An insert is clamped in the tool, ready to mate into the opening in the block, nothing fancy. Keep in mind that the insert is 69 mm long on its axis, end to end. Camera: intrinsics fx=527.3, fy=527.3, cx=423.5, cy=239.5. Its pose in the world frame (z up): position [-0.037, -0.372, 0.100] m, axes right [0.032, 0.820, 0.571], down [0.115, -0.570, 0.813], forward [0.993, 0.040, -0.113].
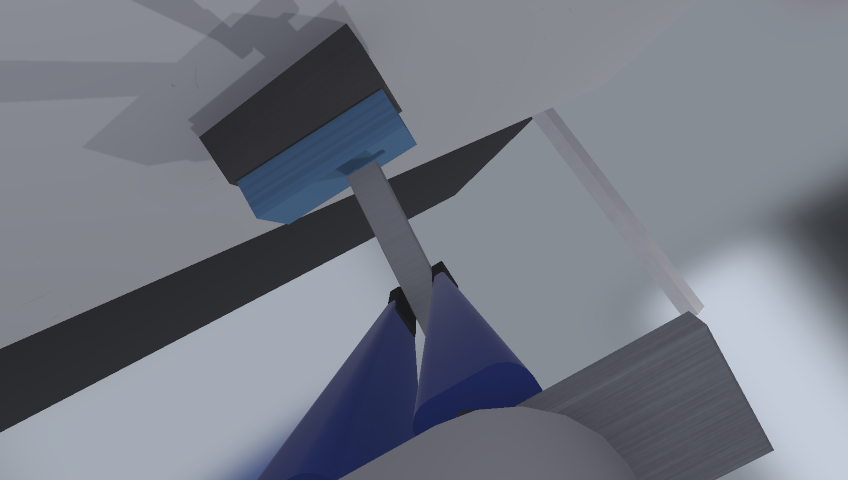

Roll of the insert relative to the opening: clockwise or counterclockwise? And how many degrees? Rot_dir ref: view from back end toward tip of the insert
Counterclockwise, 2 degrees
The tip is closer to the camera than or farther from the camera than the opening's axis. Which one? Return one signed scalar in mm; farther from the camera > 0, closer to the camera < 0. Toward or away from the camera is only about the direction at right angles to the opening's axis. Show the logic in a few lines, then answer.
Tip at [362, 170], opening at [369, 160]
Gap along the axis ≈ 2.1 mm
Pushed straight in, it lands at [360, 166]
Its miss has a component of 0.6 px farther from the camera
Scale that way ≈ 0.75 px/mm
Offset = 0.6 / 0.75 = 0.8 mm
=> 0.8
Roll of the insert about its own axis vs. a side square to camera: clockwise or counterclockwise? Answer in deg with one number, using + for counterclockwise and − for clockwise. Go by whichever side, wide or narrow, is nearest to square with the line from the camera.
10
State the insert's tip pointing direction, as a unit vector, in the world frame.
[0.04, 0.14, -0.99]
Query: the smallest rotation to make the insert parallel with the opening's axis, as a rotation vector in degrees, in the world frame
[-3, 3, 0]
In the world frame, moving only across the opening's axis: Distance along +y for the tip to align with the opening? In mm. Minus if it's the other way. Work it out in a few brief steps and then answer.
Move right ≈ 4.1 mm, along [-0.01, 1.00, 0.08]
Move farther from the camera ≈ -0.8 mm, along [1.00, 0.01, -0.01]
y: 4.1 × 1.0 + -0.8 × 0.01 = 4.1 mm
=> 4.1
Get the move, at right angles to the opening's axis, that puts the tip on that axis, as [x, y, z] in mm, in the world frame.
[-0.9, 4.1, 0.3]
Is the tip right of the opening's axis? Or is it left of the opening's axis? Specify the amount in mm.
Left, 4.1 mm
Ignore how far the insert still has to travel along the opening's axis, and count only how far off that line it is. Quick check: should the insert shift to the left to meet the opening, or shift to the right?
It should shift to the right.
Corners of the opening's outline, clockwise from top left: [352, 167], [382, 149], [385, 152], [356, 170]
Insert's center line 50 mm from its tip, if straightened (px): [429, 283]
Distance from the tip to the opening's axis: 4.2 mm
